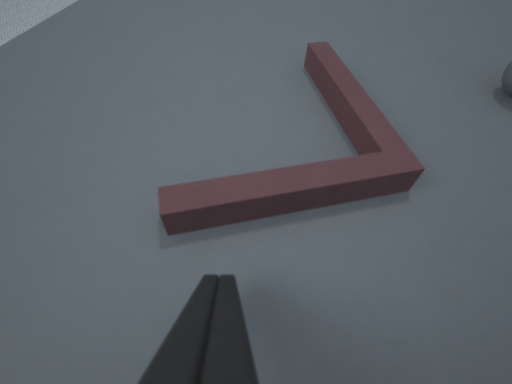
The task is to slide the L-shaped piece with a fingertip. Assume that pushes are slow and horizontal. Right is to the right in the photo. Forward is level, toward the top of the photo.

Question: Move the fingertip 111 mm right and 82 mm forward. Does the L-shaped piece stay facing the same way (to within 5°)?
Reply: No.
